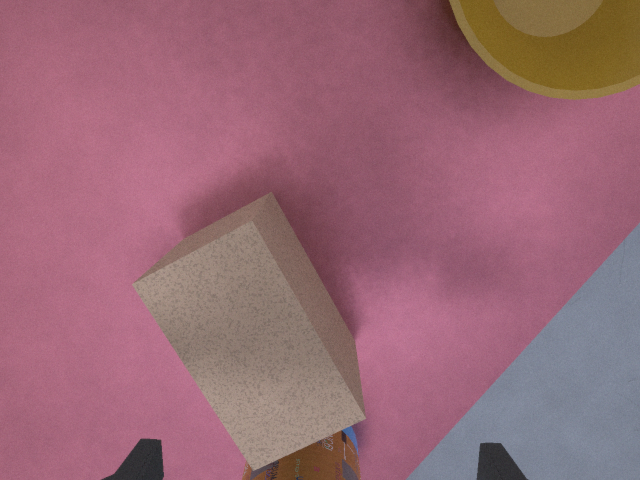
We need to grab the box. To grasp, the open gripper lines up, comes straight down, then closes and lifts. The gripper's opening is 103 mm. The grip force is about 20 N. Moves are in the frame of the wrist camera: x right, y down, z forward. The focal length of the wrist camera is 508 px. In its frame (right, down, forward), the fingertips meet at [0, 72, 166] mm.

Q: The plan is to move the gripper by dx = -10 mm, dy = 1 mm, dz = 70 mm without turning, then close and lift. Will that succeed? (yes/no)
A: no
